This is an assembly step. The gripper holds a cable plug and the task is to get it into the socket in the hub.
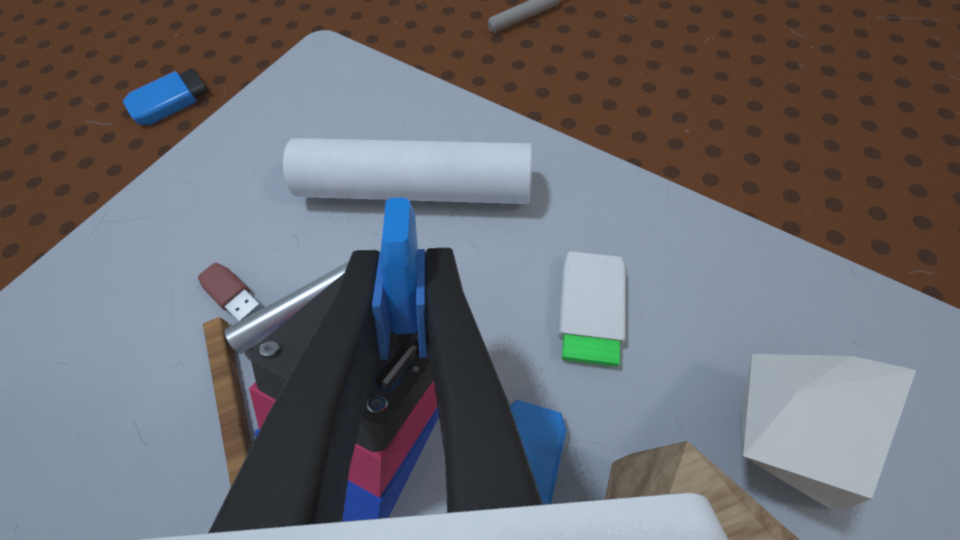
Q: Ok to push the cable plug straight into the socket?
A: No. Swing the cable plug's back end 7 degrees right and 6 degrees away from the camera, pivoting on its tip. Roll it 29 degrees clockwise, as seen from its back end. Move the cable plug 1.5 mm left and 13.2 mm towards the camera. Then push it straight in.
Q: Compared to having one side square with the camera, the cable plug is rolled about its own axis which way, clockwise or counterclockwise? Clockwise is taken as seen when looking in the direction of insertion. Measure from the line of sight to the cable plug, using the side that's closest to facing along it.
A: Clockwise
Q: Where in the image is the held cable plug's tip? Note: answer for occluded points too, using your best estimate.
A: [408, 320]
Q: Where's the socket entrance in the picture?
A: [400, 361]
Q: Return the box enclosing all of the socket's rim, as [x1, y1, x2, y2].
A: [375, 338, 423, 388]
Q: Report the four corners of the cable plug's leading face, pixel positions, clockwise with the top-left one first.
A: [401, 296], [417, 296], [415, 347], [398, 348]
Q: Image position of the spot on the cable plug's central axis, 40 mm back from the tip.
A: [398, 233]
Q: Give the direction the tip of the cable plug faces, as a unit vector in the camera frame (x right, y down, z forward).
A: [-0.04, 0.71, 0.71]
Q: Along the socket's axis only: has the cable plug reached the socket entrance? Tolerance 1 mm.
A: No
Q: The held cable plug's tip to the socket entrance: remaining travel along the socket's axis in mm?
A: 6.2 mm
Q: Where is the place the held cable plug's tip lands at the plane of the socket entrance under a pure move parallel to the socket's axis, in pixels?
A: [407, 333]
